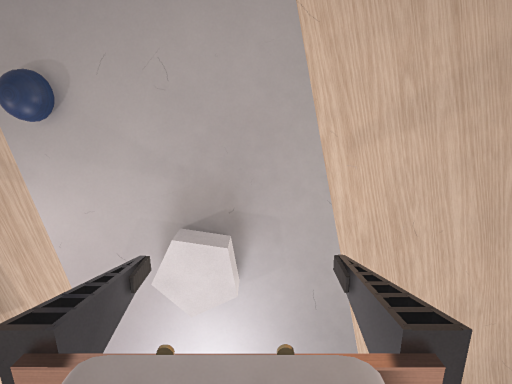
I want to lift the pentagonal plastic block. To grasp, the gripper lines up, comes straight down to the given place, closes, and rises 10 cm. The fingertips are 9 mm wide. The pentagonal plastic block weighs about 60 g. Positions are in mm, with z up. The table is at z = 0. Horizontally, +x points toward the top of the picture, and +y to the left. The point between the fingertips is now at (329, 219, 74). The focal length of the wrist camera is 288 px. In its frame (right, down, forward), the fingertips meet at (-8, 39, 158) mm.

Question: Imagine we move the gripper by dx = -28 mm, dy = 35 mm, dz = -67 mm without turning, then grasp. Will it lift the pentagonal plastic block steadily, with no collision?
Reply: Yes.

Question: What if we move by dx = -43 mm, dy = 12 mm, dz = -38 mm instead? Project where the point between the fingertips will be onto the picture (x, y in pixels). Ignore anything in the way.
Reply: (228, 290)

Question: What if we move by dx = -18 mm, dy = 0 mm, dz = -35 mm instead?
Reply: (245, 261)

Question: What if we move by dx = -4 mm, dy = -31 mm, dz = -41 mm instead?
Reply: (290, 239)

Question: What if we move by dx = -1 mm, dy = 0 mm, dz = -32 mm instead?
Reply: (244, 239)

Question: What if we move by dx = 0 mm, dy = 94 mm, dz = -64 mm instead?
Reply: (123, 221)

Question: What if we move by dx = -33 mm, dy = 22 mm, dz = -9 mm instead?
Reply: (207, 305)

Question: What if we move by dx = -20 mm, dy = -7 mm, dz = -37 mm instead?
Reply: (255, 262)

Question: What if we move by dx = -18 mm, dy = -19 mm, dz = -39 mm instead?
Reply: (272, 258)
